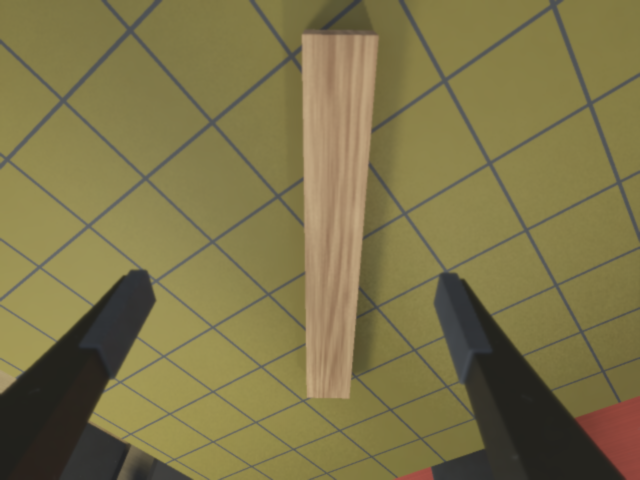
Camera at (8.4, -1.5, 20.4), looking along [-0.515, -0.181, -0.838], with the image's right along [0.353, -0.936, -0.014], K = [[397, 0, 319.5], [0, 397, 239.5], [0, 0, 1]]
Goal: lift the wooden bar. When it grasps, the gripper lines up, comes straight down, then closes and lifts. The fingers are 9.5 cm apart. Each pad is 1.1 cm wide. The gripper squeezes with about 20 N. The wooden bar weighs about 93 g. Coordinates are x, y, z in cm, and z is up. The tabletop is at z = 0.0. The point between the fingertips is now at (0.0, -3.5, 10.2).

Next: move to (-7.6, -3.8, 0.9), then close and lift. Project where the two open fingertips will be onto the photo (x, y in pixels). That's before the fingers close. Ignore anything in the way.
(194, 279) and (345, 281)

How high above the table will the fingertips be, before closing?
0.9 cm

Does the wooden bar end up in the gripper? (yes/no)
no

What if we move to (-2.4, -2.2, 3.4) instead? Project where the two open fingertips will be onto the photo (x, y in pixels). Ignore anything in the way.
(169, 227) and (357, 229)

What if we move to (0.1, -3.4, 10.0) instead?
(150, 279) and (431, 282)
